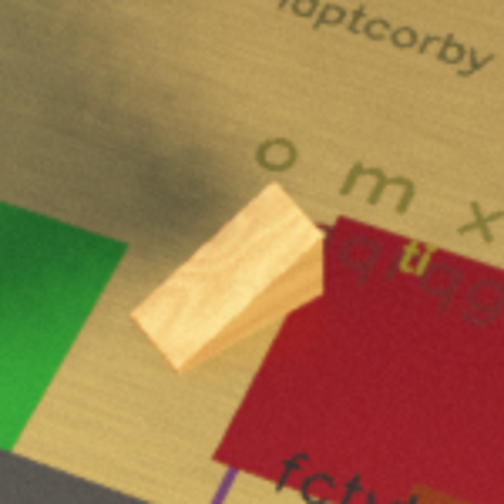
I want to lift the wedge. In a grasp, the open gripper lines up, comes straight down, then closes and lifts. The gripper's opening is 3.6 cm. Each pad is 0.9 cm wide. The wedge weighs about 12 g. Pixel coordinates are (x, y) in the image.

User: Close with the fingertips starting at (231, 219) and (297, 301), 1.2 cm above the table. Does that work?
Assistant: Yes.
